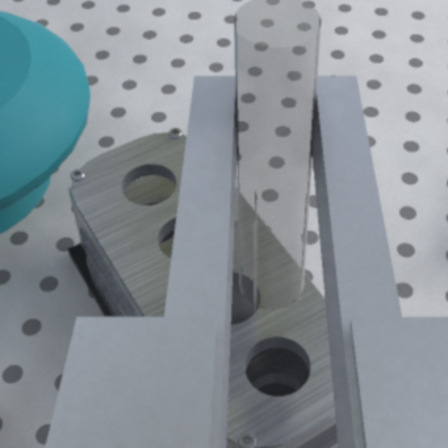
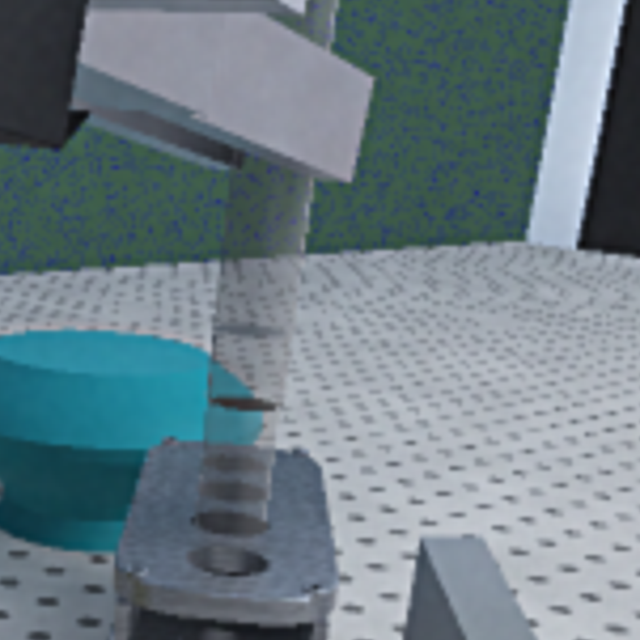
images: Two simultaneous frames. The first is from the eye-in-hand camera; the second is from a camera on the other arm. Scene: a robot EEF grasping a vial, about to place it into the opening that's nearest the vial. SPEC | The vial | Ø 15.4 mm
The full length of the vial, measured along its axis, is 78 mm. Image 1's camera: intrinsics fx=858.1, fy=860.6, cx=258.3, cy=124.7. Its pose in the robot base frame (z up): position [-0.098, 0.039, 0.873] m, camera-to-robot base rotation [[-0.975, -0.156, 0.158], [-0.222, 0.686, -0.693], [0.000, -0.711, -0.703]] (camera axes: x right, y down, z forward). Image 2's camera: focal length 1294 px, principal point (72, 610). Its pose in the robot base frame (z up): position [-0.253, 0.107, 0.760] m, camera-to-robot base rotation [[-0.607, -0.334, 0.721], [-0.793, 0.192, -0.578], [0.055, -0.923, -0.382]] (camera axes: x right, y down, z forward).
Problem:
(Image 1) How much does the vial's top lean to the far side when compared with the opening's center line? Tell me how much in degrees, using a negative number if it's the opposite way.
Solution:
1

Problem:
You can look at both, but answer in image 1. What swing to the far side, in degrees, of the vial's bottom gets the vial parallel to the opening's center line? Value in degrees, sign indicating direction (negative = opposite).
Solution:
1

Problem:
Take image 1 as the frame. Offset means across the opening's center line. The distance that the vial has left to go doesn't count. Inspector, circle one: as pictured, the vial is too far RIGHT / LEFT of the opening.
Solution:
Left

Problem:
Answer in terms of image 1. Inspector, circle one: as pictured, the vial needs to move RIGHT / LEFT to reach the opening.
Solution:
Right

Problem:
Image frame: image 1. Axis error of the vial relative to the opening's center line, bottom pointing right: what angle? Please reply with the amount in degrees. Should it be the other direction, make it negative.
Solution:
0

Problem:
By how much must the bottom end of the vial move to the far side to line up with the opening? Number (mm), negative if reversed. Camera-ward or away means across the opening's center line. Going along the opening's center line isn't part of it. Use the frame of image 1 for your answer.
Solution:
-3.1

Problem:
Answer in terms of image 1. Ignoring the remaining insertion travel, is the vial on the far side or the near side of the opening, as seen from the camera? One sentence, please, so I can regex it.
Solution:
It is on the far side.
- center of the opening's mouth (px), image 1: (277, 365)
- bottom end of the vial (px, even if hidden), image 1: (271, 284)
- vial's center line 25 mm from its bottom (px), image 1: (273, 216)
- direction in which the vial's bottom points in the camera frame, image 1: [0.00, 0.72, 0.69]
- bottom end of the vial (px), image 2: (244, 403)
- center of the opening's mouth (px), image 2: (227, 560)
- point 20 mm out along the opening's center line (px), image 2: (237, 467)
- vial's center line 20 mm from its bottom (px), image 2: (256, 301)
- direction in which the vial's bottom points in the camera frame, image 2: [-0.07, 0.93, 0.37]
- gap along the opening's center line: 32.1 mm
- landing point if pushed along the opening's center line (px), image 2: (228, 554)
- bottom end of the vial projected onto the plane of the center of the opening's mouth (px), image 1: (270, 355)
